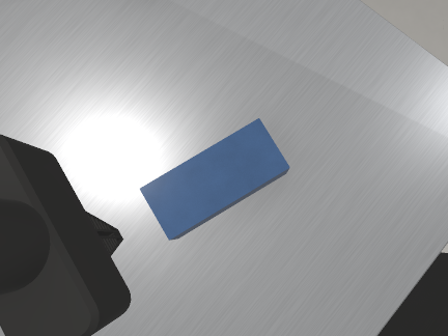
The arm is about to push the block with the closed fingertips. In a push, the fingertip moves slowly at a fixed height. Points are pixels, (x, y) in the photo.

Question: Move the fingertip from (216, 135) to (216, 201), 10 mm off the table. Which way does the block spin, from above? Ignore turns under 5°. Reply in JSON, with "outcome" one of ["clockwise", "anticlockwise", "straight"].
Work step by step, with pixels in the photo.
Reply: In the photo, it goes mostly down.
The center of mass is at (217, 180).
The push's line passes through the center of mass.
Pushing down, through the center of mass, slides it with almost no turn.
Answer: {"outcome": "straight"}
